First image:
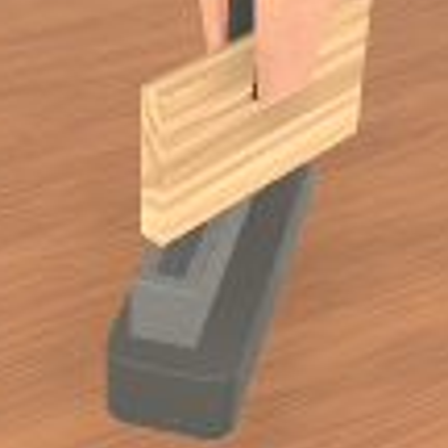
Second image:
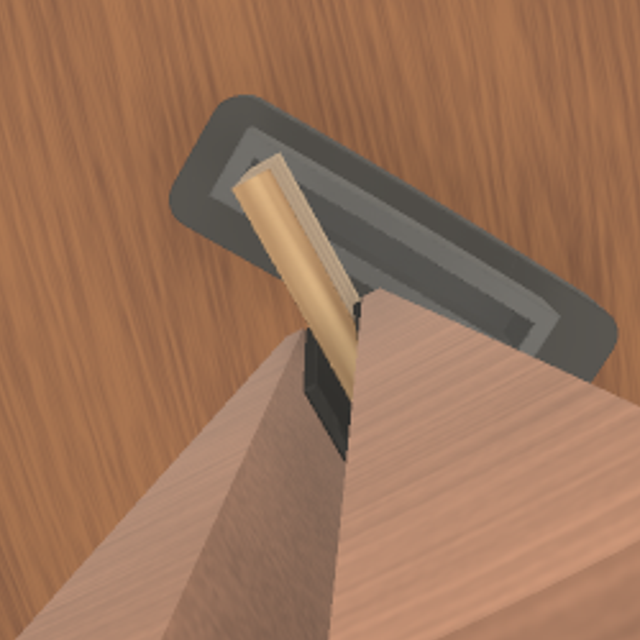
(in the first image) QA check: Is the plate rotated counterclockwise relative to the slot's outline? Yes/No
No
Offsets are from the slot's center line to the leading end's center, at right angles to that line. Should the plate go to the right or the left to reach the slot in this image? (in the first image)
The left
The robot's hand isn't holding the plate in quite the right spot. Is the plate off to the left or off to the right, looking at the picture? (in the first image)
It's off to the right.
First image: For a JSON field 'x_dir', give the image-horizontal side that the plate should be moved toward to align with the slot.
left
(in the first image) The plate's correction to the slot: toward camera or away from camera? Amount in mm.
Away from camera, 5.2 mm.
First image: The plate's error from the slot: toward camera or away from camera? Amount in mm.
Toward camera, 5.2 mm.
